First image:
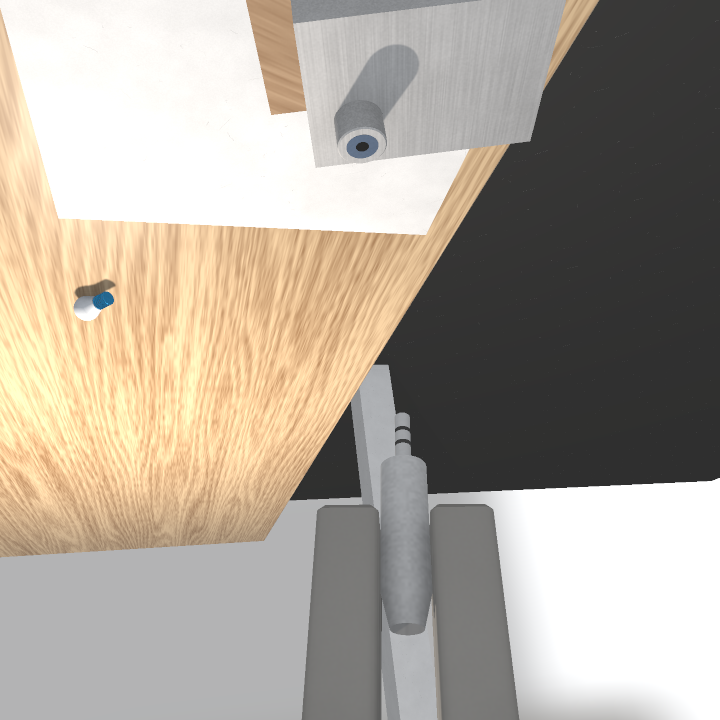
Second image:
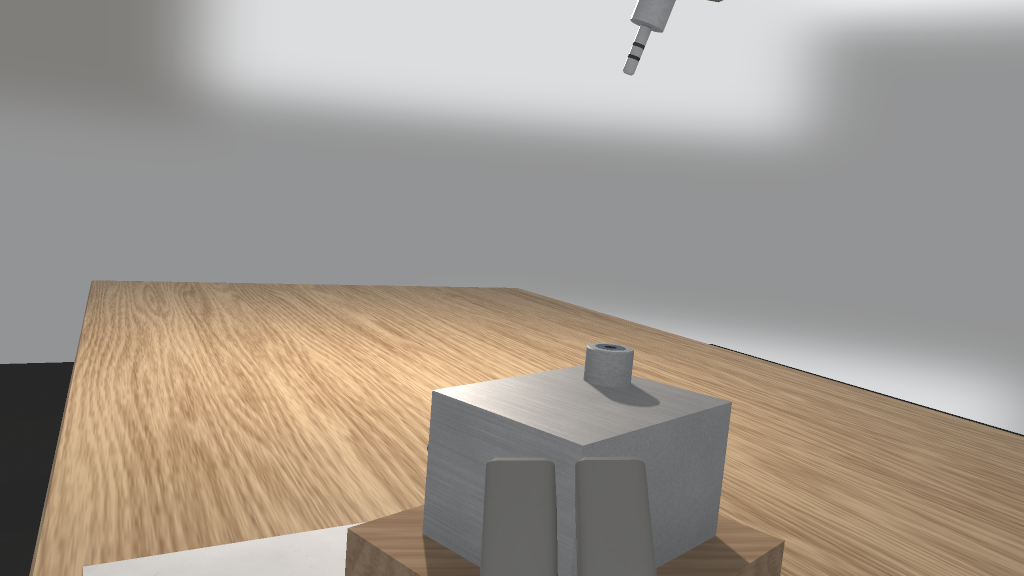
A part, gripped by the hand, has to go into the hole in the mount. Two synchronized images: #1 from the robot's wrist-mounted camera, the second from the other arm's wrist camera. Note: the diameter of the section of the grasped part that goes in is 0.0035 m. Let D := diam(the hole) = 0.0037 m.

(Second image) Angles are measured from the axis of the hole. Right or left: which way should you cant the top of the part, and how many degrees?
Left, 17 degrees

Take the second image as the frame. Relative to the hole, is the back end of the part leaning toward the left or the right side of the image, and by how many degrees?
Toward the right side, 17 degrees

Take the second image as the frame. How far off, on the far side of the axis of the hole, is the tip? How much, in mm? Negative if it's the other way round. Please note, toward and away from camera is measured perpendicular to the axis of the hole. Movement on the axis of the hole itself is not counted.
2.2

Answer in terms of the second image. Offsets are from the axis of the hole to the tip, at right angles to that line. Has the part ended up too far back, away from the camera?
Yes

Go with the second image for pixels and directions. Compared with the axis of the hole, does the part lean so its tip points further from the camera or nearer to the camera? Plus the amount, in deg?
further, 4°

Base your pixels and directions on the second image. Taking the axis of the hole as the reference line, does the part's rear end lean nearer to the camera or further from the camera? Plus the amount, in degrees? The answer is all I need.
nearer, 4°

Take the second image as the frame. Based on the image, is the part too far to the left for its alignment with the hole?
Yes

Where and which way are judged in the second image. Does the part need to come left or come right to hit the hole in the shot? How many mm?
Right, 2.9 mm
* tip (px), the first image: (402, 415)
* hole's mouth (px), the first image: (362, 146)
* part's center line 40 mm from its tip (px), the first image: (406, 584)
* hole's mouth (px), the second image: (610, 347)
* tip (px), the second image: (627, 73)
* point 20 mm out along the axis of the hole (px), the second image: (617, 280)
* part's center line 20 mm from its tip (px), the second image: (655, 4)
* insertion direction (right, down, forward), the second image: [-0.08, 0.99, 0.12]
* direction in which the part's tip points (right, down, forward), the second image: [-0.35, 0.91, 0.21]
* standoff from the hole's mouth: 79.6 mm
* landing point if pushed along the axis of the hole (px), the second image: (601, 345)
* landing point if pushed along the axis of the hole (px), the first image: (362, 155)

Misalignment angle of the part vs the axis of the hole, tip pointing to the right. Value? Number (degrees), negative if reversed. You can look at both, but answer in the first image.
6

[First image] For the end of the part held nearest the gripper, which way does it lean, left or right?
left
